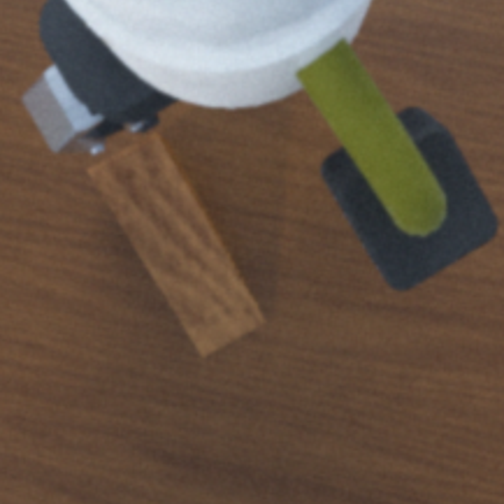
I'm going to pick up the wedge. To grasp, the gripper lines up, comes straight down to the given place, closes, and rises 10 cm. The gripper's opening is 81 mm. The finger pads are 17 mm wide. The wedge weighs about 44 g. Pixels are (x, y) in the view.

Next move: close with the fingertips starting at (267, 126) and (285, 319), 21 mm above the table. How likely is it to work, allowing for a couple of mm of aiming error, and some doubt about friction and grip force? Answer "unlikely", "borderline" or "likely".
unlikely
